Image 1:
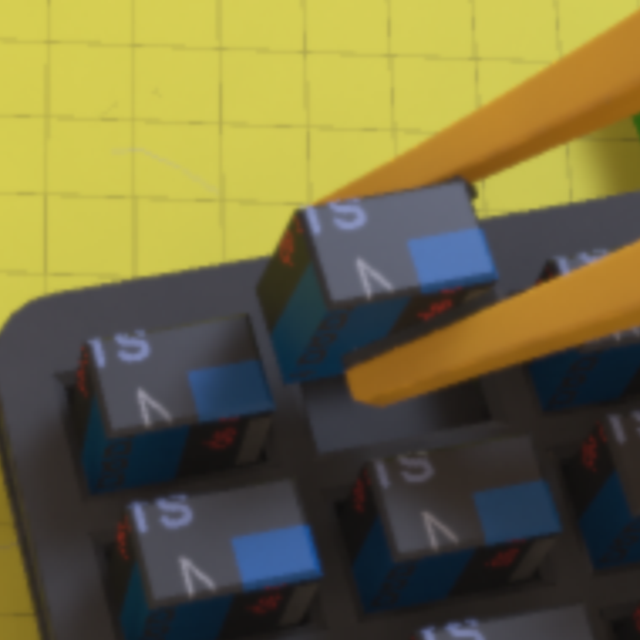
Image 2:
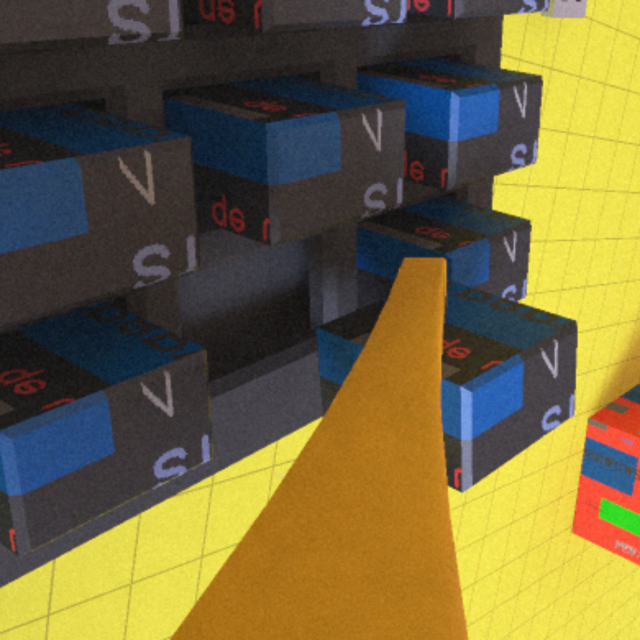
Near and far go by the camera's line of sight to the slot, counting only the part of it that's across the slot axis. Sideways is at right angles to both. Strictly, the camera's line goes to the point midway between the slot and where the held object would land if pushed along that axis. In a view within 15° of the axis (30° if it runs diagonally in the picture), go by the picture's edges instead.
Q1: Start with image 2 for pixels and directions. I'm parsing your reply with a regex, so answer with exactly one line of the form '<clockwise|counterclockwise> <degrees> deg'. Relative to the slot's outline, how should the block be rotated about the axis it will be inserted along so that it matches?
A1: clockwise 2 deg
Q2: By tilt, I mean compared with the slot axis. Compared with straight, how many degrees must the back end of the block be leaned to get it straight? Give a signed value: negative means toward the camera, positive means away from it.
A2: +4°
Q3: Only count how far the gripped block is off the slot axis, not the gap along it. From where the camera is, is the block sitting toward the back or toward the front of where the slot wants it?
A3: back
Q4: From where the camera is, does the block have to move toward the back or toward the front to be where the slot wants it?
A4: front
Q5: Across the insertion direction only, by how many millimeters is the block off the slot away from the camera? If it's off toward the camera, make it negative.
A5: +9 mm
